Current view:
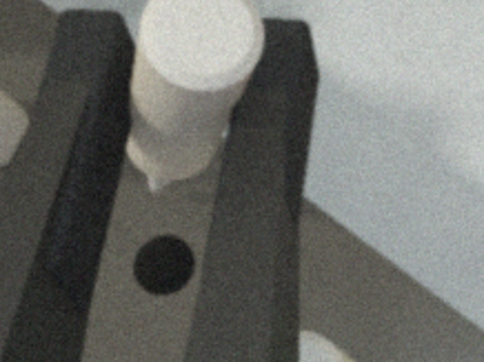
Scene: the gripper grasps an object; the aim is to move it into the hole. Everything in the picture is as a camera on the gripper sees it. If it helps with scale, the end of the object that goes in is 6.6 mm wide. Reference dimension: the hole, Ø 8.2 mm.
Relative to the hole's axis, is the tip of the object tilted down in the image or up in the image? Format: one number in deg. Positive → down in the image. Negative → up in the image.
-1

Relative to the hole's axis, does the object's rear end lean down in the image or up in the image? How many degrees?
down, 1°

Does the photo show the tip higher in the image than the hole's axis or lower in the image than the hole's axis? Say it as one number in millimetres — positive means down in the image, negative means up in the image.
-9.5

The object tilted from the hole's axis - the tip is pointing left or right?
left

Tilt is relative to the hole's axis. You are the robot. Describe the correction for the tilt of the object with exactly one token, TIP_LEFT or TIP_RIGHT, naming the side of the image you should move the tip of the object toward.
TIP_RIGHT

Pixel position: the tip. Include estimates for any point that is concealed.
[155, 188]

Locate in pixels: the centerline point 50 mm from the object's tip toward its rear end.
[186, 88]

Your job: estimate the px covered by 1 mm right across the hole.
7.6

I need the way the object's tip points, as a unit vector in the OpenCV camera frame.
[-0.33, 0.26, 0.91]

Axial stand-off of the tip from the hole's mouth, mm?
3.8 mm

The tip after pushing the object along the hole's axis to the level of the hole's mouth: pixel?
[163, 194]

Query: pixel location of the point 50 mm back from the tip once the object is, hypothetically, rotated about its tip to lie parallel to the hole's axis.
[14, 69]
